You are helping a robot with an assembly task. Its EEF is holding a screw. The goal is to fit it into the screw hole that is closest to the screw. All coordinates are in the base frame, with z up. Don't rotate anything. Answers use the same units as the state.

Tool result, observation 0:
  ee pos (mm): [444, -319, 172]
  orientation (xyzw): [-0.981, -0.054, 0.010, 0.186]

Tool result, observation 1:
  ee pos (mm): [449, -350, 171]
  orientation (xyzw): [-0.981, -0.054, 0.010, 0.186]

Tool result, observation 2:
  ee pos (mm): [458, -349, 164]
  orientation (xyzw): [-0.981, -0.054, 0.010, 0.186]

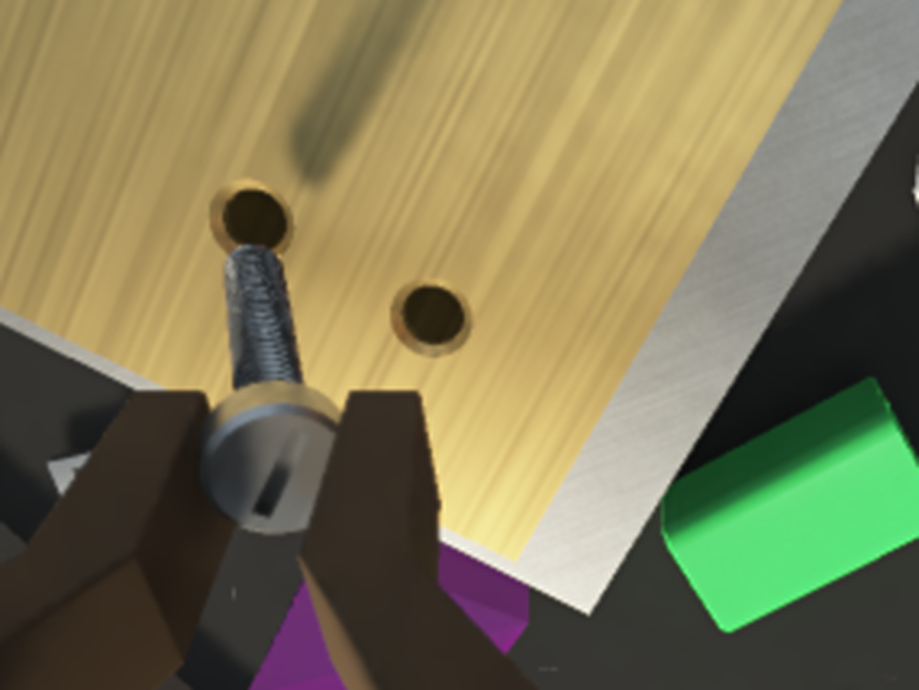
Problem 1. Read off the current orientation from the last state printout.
[-0.981, -0.054, 0.010, 0.186]

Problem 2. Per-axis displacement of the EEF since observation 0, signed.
[14, -30, -8]

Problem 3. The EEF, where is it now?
[458, -349, 164]

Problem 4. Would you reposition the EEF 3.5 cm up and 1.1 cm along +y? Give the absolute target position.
[458, -338, 199]
